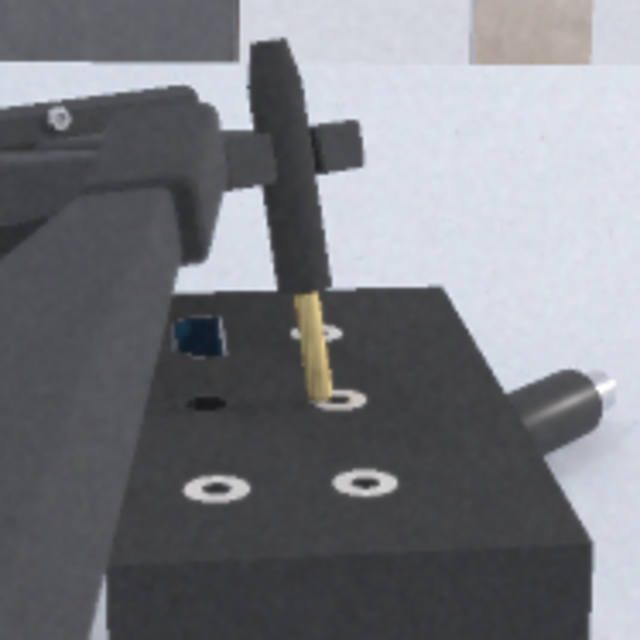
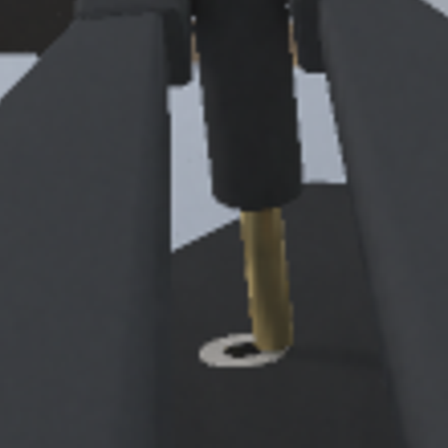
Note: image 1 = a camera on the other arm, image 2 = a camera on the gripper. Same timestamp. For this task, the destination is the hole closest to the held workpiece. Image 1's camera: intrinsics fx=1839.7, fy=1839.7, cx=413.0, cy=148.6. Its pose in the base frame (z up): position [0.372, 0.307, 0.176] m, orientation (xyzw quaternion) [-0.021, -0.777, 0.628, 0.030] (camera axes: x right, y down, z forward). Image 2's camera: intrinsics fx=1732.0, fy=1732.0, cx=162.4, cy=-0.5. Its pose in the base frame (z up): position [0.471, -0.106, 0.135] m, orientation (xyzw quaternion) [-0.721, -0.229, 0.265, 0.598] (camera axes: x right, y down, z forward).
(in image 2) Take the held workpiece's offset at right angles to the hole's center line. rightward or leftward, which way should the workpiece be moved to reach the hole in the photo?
leftward

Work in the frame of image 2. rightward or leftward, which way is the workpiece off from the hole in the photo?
rightward

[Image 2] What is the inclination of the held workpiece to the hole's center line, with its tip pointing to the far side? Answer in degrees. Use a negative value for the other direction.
14

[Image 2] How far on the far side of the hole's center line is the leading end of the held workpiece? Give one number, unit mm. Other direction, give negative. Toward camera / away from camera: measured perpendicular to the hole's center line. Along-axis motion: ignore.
-0.6

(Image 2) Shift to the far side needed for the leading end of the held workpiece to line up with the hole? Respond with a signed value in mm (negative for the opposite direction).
0.6
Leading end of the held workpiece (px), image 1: (321,400)
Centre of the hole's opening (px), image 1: (338,399)
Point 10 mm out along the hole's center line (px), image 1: (338,340)
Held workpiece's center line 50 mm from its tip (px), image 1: (276,93)
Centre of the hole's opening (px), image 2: (244,350)
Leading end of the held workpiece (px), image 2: (274,345)
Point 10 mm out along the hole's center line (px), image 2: (234,255)
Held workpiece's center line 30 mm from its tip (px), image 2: (246,76)
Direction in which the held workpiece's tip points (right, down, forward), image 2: [0.11, 0.92, 0.37]
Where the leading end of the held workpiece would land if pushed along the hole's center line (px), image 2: (274,349)
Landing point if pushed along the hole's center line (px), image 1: (321,402)

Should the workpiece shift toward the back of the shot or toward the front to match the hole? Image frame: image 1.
Toward the back

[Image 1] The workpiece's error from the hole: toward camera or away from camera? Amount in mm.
Toward camera, 1.6 mm.
